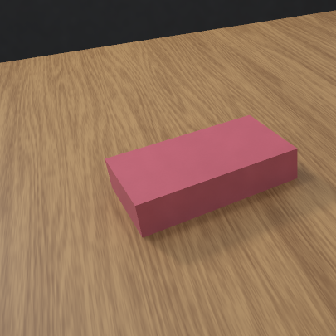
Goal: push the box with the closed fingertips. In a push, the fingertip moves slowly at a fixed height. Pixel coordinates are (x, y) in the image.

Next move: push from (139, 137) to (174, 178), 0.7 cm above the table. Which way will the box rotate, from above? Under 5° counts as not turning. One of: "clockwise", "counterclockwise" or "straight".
counterclockwise
